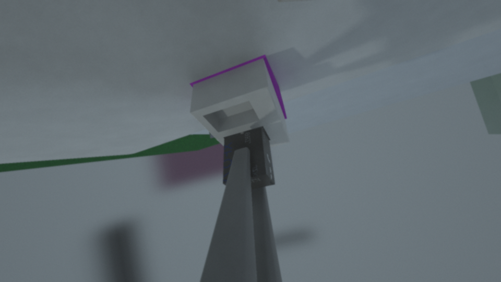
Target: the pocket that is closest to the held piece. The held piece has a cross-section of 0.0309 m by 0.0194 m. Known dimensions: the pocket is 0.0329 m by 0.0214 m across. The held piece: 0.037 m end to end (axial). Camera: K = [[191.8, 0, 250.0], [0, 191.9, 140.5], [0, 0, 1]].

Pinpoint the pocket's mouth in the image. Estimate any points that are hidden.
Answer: (247, 138)
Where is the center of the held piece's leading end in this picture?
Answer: (247, 140)
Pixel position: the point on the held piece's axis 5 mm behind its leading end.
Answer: (247, 145)
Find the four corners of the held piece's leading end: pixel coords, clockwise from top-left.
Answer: (224, 138), (261, 127), (269, 141), (235, 150)
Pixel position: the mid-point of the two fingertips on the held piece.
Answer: (249, 160)
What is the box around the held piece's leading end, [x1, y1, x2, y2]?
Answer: [224, 127, 269, 150]
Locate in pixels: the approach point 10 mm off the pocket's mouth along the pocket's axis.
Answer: (248, 149)
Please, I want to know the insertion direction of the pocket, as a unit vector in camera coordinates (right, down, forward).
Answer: [-0.08, -0.84, 0.53]
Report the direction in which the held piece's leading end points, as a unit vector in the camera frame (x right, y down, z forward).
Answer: [-0.05, -0.82, 0.57]
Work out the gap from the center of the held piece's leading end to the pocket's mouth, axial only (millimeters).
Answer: 1.8
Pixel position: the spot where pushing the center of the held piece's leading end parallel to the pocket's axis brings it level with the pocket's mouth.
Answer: (247, 138)
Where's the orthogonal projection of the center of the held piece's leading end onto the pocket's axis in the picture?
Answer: (247, 140)
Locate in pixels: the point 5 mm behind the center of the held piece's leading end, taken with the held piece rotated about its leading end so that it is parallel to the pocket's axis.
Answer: (247, 145)
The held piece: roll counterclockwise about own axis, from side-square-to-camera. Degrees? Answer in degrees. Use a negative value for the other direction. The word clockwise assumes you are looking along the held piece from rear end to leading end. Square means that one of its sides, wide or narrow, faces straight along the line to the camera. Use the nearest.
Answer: 22
